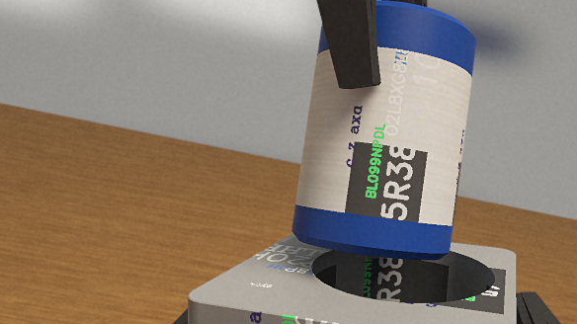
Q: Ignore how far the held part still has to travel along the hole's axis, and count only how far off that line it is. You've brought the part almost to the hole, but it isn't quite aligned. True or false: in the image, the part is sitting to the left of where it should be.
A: True
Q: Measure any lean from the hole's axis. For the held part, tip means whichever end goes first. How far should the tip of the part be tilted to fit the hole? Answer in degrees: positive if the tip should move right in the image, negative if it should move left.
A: +4°
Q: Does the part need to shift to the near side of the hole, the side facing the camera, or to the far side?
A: near
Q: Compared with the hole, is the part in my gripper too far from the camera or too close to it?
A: It's too far from the camera.
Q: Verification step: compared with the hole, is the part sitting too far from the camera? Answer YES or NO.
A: YES
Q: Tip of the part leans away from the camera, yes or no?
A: No
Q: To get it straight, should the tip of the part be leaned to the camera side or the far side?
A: Lean it 11° to the far side.
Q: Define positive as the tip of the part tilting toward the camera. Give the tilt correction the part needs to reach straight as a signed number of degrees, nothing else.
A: -11
